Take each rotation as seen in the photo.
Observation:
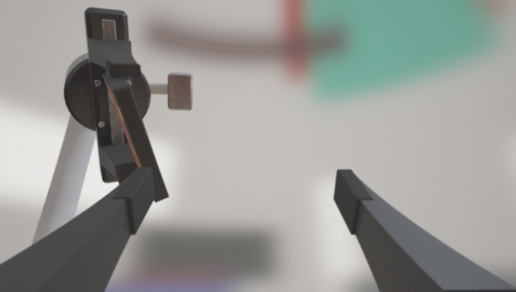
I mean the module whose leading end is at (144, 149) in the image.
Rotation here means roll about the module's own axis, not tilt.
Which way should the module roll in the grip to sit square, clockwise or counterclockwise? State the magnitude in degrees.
15° clockwise
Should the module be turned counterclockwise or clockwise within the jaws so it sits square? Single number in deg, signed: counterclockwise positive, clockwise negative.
-15
